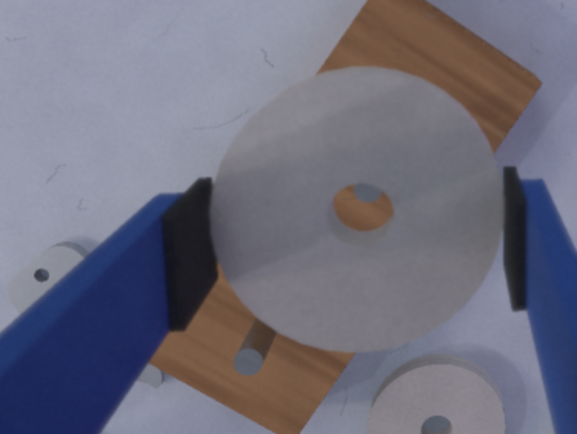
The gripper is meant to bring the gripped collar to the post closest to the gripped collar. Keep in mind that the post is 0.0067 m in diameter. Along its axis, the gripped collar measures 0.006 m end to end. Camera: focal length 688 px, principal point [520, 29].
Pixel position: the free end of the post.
[368, 189]
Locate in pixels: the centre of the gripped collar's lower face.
[365, 201]
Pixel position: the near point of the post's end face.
[372, 175]
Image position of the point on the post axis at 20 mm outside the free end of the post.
[358, 219]
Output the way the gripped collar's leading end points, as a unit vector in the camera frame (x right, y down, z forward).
[-0.12, -0.10, 0.99]
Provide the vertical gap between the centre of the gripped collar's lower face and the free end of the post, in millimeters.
56.0 mm
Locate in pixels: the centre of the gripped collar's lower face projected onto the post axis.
[330, 303]
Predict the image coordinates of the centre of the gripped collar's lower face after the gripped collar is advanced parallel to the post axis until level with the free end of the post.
[390, 121]
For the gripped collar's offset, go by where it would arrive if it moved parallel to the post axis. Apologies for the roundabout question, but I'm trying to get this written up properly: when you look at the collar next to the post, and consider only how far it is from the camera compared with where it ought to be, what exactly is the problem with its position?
It's too close to the camera
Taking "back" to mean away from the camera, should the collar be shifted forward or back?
back
